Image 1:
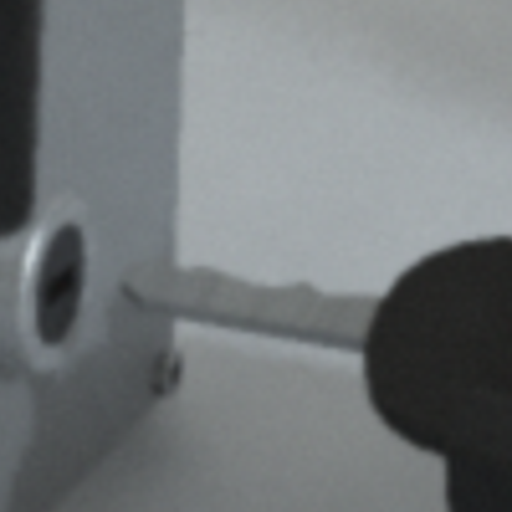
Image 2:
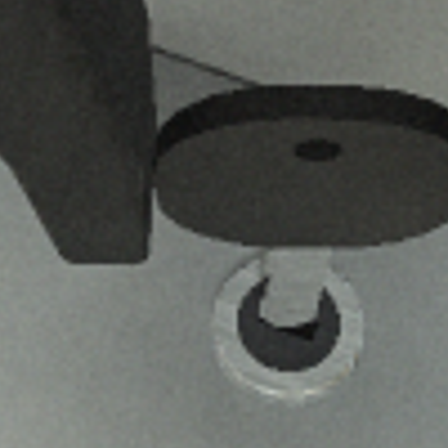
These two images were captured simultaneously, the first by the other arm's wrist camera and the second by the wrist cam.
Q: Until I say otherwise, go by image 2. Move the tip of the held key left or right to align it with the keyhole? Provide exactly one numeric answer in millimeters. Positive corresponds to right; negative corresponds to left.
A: +0.5
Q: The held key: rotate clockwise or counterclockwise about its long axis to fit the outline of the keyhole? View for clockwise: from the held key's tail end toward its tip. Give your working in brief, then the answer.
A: Across its tip, its midline runs from (276, 317) to (293, 318)
Matched to the keyhole, that would run from (277, 315) to (292, 321)
So it's rolled about 21° counterclockwise
Final answer: clockwise
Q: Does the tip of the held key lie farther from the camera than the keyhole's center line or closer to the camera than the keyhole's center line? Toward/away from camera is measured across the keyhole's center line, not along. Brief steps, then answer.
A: Image 2: tip at (285, 318), keyhole at (288, 322)
Image 1: tip at (124, 278), keyhole at (60, 284)
Let g be the gap along the axis, d the offset away from image 2's camera, and s the offset to the right in image 2
s ≈ -0.5 mm
In image 2 it looks 0.4 mm out along the axis: 0.32 g + 0.95 d = 0.4
In image 1 it looks 5.9 mm out along the axis: 0.93 g + 0.21 d - 0.29 s = 5.9
Solving: g = 6.6 mm, d = -1.8 mm
Final answer: closer
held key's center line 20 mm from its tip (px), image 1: (322, 314)
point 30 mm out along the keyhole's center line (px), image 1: (356, 339)
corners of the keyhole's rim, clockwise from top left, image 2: (265, 302), (319, 323), (311, 342), (257, 321)
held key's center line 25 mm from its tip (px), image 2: (299, 235)
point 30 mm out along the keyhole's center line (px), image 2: (306, 225)
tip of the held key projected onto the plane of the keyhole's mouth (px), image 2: (281, 335)
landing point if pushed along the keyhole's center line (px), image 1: (61, 266)
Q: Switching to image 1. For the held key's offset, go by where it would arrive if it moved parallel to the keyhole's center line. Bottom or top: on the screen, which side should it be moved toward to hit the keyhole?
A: bottom
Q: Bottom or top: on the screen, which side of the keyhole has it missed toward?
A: top
